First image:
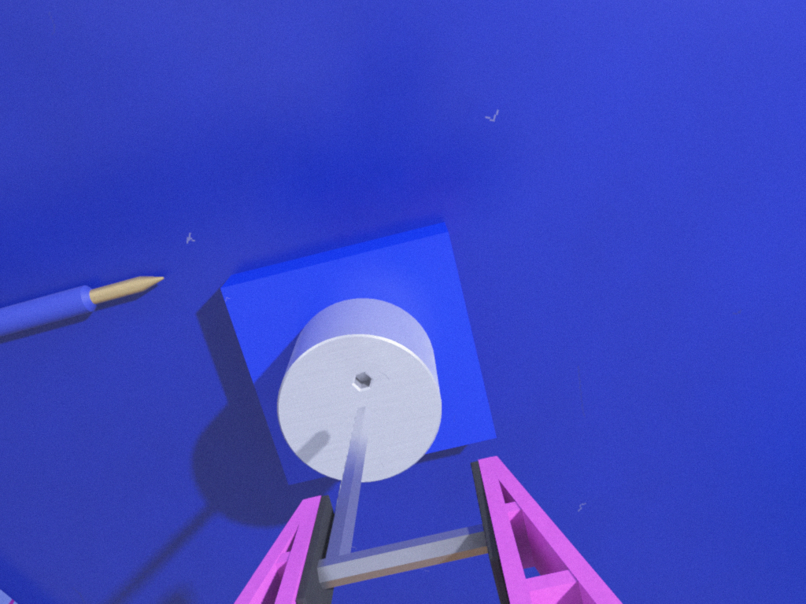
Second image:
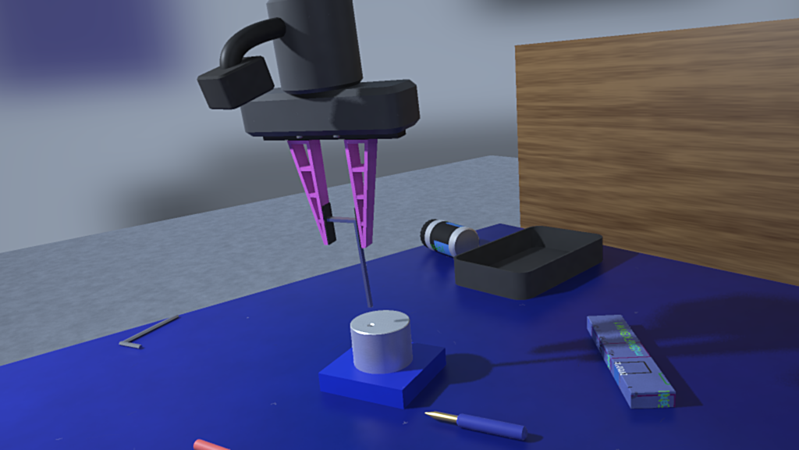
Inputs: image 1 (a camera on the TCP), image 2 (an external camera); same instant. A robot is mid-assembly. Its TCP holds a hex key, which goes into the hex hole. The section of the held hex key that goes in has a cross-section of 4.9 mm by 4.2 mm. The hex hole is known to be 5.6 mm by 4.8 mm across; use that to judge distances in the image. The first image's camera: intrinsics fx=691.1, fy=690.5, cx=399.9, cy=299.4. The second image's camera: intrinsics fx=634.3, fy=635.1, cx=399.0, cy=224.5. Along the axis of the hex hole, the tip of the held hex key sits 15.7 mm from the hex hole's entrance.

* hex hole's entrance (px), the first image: (362, 381)
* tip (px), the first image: (363, 413)
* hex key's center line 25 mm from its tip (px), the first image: (356, 449)
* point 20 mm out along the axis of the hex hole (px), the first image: (359, 411)
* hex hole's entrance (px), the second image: (370, 325)
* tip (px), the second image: (370, 306)
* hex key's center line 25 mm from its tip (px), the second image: (366, 279)
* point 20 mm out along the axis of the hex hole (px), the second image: (368, 302)
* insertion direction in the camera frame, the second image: [0.08, 0.97, 0.24]
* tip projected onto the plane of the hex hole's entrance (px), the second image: (372, 323)
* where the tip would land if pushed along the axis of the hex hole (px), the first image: (365, 390)
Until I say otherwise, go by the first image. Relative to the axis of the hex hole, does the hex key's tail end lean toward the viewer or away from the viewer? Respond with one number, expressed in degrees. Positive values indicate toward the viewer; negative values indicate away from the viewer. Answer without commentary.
6
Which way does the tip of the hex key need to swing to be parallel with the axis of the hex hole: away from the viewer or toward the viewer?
toward
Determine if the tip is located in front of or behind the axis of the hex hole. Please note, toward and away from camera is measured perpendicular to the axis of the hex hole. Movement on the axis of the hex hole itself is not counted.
behind
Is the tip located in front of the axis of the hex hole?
no
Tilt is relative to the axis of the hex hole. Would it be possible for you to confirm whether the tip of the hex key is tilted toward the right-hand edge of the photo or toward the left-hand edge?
It is tilted toward the right-hand edge.
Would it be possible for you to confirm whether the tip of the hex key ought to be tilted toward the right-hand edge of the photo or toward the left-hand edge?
It ought to be tilted toward the left-hand edge.
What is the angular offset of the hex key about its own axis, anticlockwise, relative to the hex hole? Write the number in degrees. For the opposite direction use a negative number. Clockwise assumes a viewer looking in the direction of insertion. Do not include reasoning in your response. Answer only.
0
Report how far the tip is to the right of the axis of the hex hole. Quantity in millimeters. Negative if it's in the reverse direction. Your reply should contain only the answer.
1
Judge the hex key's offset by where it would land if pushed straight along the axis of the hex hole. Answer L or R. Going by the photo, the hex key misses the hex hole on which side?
R
